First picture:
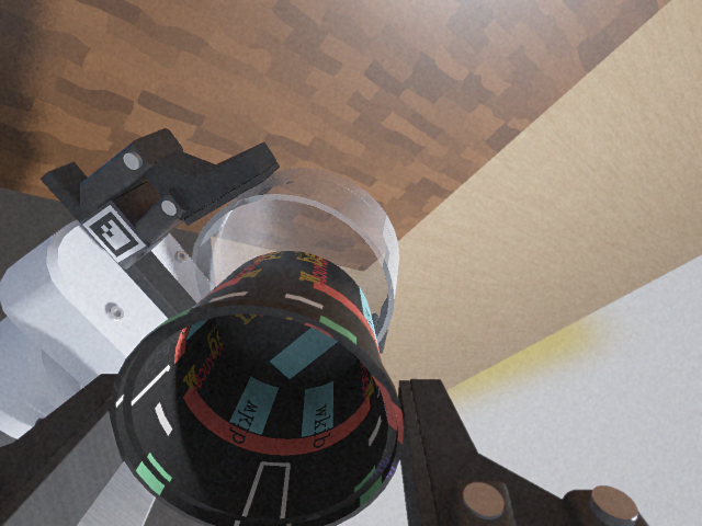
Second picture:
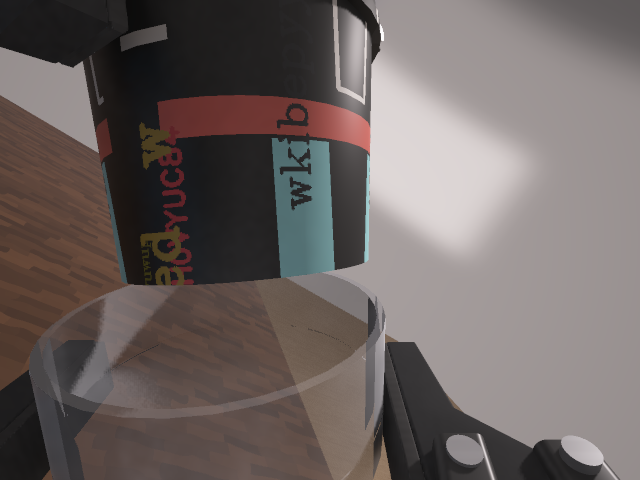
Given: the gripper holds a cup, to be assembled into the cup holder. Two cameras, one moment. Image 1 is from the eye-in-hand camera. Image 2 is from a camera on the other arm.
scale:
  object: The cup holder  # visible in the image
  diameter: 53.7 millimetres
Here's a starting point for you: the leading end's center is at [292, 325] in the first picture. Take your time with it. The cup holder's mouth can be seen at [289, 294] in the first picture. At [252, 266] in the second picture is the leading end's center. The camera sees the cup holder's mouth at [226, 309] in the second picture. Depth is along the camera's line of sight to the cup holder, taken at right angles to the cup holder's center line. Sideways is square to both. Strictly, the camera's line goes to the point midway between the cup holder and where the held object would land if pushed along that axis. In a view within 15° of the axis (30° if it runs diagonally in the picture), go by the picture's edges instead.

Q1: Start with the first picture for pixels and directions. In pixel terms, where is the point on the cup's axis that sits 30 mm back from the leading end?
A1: [267, 404]
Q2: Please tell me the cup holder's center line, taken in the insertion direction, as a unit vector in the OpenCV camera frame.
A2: [0.16, -0.47, 0.87]
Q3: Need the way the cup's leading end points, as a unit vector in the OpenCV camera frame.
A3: [0.02, -0.35, 0.94]
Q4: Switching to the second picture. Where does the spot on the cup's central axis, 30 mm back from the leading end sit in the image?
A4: [239, 94]
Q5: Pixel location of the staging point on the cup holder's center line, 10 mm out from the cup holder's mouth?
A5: [222, 255]
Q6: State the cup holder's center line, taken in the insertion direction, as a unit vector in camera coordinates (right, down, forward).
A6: [0.02, 0.98, 0.22]
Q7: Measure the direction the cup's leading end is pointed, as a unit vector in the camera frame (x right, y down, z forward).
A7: [0.07, 1.00, 0.03]
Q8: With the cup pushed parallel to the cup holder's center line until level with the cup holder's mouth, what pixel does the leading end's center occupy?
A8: [255, 308]
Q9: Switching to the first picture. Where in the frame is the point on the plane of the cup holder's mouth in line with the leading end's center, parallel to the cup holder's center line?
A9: [300, 307]
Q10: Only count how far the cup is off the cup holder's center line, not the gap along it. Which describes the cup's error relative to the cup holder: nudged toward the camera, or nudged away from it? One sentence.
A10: It's nudged away from the camera.
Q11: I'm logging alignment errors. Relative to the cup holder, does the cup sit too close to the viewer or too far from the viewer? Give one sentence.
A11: It sits too far from the viewer.
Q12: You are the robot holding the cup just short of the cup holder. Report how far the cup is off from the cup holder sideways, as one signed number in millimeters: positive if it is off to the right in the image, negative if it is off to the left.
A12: +4.4 mm
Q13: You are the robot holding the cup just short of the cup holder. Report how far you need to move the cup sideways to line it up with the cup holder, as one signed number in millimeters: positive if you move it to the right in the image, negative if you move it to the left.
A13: -4.4 mm
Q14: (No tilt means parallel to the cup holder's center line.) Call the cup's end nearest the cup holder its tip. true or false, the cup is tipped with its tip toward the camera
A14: false
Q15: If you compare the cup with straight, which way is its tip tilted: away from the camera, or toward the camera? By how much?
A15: Away from the camera, 10.8 degrees
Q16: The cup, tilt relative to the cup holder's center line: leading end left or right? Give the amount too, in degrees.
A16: left, 3.5°
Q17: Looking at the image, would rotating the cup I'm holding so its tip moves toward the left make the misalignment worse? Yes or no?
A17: Yes
